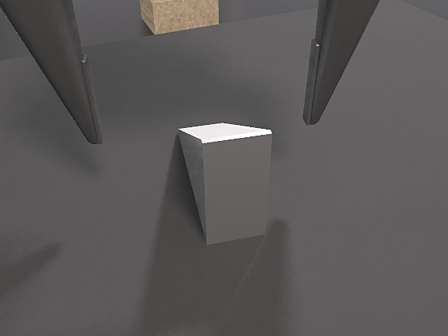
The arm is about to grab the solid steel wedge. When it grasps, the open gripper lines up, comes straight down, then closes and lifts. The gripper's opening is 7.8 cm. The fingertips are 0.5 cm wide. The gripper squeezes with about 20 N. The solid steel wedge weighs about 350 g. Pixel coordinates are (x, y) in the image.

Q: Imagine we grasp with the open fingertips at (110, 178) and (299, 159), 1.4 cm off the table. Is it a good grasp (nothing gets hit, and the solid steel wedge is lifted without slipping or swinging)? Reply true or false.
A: true
